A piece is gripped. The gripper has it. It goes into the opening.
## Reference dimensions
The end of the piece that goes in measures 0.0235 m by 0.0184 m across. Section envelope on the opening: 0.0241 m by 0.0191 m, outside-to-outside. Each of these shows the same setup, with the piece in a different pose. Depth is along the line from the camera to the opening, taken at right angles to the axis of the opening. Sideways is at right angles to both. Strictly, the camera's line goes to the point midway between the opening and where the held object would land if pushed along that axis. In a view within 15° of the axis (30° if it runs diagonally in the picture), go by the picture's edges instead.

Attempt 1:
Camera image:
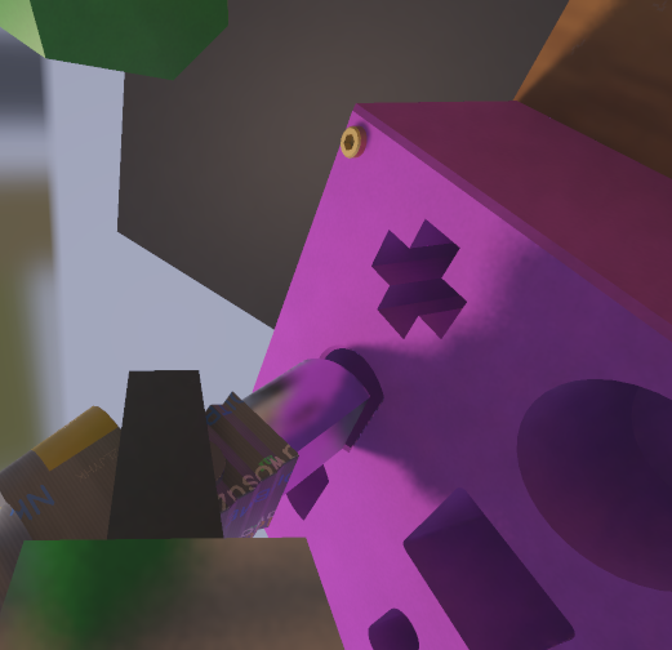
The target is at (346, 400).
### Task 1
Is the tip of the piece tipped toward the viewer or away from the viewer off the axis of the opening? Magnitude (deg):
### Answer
Away, 8°

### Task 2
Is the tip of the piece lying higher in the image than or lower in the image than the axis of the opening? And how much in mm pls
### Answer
0 mm

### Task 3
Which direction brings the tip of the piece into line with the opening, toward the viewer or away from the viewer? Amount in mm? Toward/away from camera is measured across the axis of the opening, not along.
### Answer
0 mm

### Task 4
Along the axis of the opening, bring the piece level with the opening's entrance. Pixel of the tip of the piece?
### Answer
(347, 400)

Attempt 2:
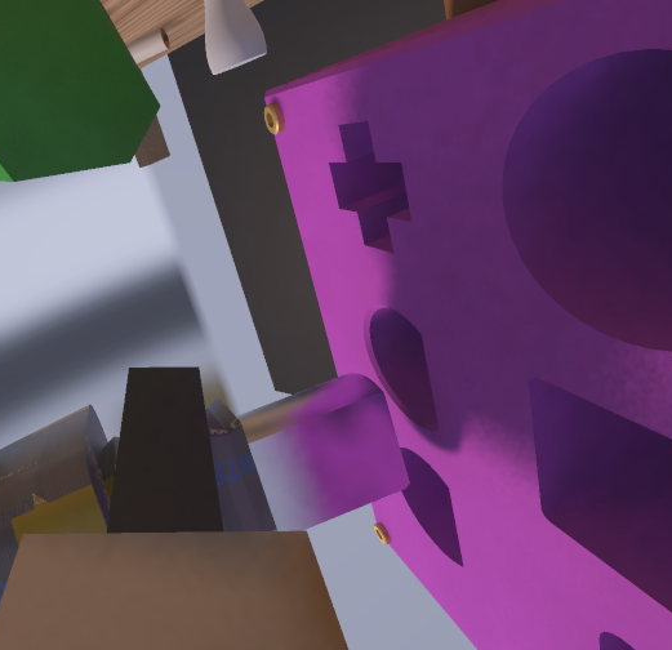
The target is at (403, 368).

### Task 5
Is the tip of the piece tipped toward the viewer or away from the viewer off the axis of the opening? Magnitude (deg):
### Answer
Away, 2°

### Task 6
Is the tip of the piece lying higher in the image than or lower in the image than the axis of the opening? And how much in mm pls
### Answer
Lower, 8 mm

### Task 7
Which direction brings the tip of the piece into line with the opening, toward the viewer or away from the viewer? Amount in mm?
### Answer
Toward, 5 mm

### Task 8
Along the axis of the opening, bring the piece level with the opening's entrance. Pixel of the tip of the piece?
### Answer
(415, 411)

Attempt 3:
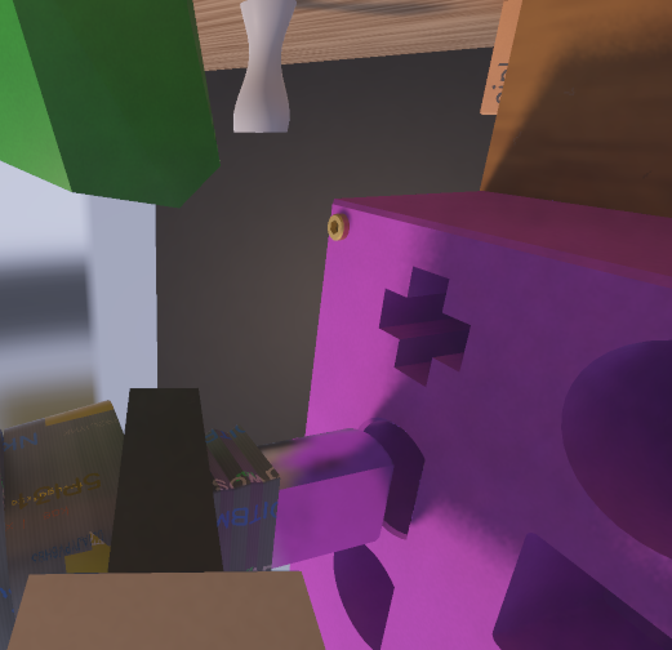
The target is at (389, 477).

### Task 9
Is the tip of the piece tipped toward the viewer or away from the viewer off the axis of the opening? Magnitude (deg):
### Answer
0°

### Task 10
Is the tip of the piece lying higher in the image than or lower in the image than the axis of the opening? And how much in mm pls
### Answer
0 mm

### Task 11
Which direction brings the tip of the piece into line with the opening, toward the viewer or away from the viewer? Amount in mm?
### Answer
0 mm

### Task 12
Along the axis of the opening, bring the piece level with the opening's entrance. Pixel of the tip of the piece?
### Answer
(389, 477)

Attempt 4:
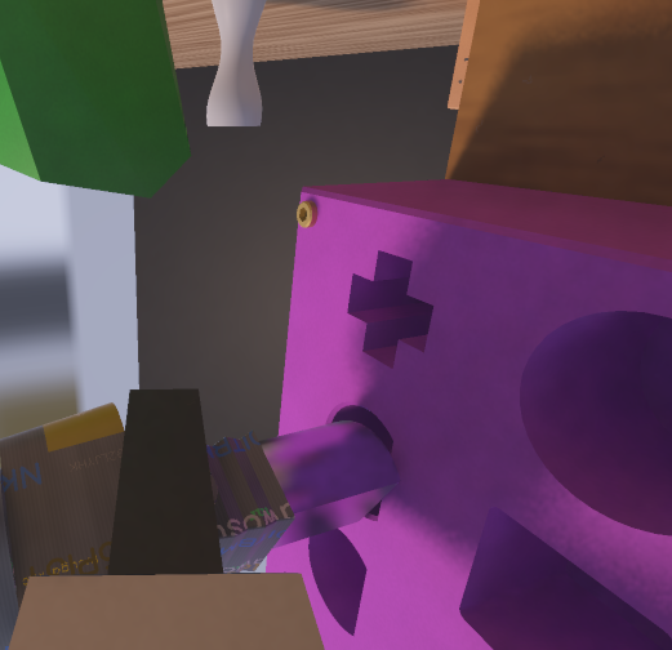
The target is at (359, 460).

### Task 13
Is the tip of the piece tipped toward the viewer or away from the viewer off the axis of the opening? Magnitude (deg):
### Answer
Toward, 1°

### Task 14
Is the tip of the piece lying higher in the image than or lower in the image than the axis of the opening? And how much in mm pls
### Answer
Lower, 3 mm

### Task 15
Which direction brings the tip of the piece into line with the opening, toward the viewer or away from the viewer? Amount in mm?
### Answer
Away, 1 mm

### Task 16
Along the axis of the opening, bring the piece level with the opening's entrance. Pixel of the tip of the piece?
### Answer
(366, 472)

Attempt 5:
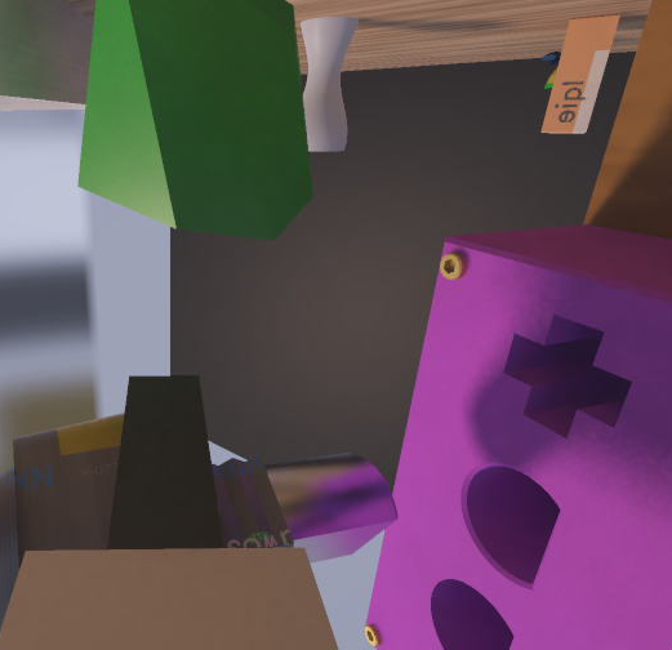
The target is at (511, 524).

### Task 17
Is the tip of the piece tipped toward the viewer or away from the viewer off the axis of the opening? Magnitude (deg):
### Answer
Away, 3°

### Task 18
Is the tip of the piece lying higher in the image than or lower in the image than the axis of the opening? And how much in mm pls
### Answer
Higher, 11 mm

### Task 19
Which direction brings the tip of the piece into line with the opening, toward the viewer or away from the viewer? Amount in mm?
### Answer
Toward, 8 mm

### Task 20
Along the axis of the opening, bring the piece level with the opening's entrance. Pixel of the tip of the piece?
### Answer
(462, 482)

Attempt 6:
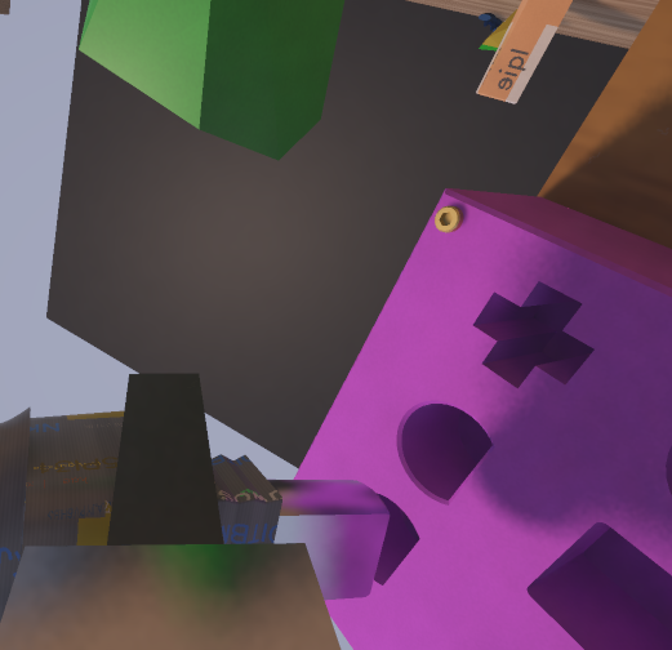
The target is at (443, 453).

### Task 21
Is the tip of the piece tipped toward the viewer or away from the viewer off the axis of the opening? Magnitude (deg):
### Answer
Toward, 6°

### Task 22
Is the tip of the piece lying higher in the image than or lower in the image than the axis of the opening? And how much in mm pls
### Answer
Lower, 10 mm

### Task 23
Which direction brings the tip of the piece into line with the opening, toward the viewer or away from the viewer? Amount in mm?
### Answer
Toward, 6 mm

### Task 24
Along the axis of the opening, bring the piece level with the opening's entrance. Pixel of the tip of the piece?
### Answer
(445, 501)
